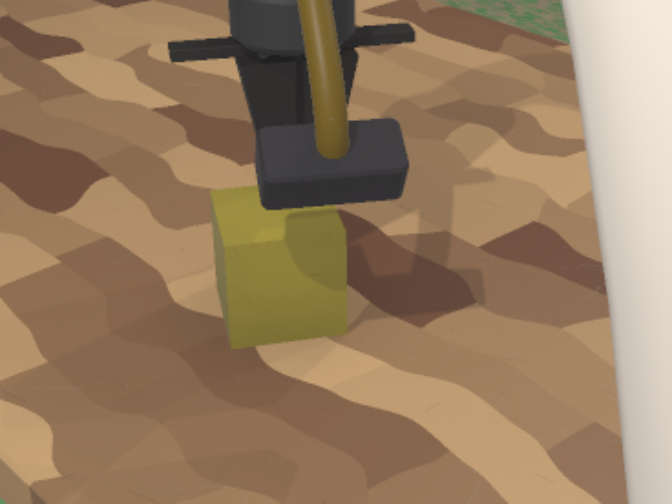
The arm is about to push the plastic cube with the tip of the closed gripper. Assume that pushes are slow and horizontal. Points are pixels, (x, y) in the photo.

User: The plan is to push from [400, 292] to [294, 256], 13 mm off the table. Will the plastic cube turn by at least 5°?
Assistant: Yes
